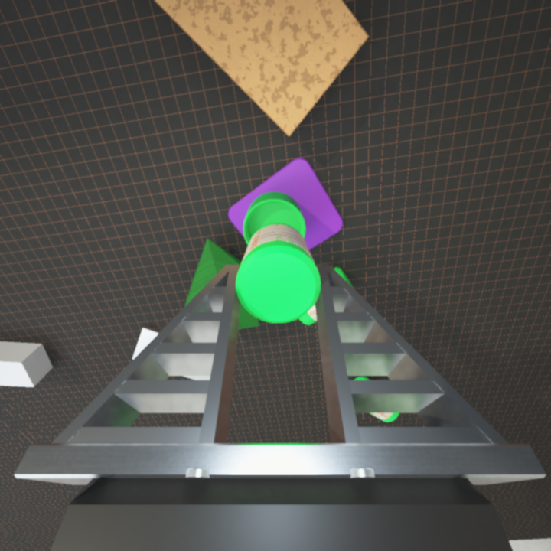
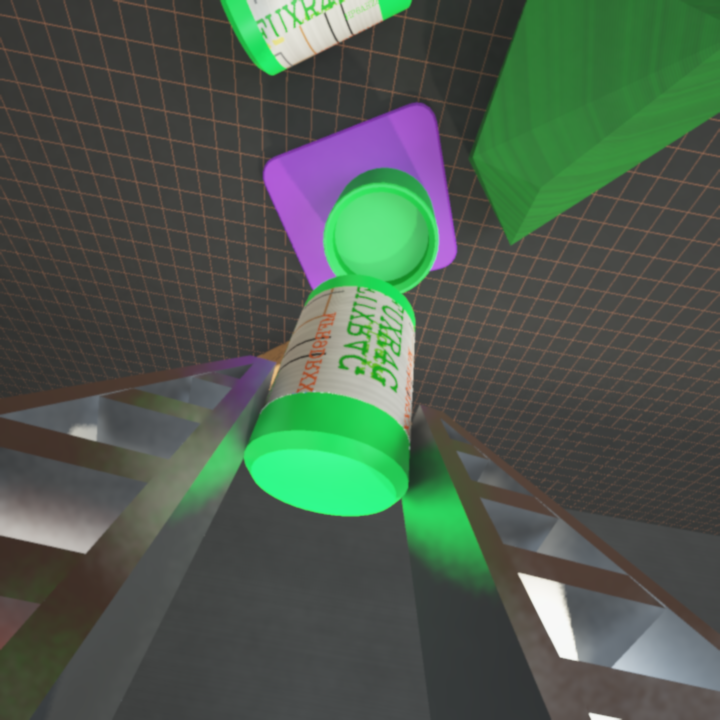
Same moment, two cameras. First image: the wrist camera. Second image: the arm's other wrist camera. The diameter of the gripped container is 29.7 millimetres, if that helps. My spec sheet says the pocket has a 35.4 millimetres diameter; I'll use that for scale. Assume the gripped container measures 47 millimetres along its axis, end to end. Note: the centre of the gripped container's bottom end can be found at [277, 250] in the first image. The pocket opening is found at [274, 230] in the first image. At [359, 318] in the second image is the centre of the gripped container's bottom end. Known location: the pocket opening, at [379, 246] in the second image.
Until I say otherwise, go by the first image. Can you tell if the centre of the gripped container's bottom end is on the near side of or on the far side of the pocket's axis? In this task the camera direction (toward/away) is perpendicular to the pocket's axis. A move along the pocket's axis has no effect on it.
Near side
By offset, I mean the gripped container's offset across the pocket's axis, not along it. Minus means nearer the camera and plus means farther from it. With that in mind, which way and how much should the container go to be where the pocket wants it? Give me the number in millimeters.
+4 mm
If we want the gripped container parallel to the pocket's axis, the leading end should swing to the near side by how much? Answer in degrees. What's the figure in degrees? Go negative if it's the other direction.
7
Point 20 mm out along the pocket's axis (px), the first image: [274, 241]
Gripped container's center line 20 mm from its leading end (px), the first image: [277, 263]
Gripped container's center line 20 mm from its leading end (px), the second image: [347, 372]
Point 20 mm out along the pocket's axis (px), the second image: [376, 270]
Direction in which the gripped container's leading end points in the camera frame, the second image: [0.14, -0.71, 0.69]
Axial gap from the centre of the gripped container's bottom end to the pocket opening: 44 mm
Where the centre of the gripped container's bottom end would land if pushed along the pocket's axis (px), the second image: [372, 254]
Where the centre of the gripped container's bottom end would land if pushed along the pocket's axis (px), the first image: [277, 225]
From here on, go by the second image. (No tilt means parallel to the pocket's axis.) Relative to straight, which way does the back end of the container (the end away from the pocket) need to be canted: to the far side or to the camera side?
Camera side
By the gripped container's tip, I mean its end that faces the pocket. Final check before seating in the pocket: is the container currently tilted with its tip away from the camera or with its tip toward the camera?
It is tilted with its tip 7° toward the camera.
